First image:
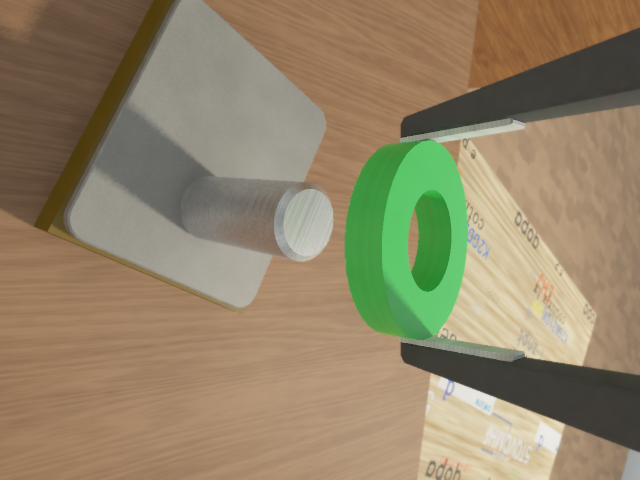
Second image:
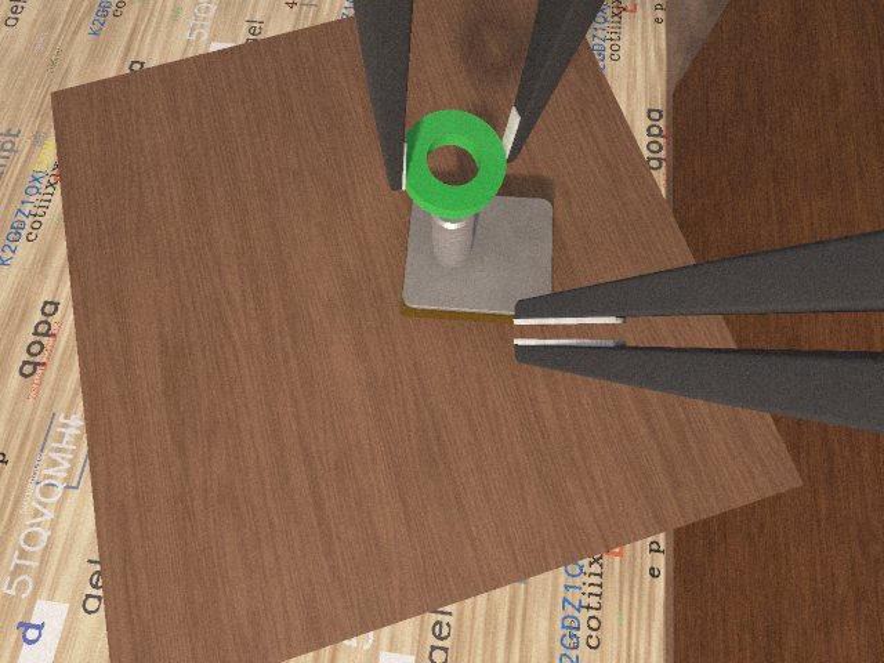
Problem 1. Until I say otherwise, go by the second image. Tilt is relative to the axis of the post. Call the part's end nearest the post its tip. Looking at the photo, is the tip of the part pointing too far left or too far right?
It's pointing too far left.
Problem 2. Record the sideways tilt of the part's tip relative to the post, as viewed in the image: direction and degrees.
Left, 7°
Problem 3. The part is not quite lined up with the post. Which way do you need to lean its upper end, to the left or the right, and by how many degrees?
To the left, 7°
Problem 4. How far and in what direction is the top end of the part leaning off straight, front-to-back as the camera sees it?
7° toward the camera
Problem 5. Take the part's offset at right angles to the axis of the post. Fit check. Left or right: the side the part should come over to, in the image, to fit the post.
Right
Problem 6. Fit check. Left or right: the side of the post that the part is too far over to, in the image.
Left
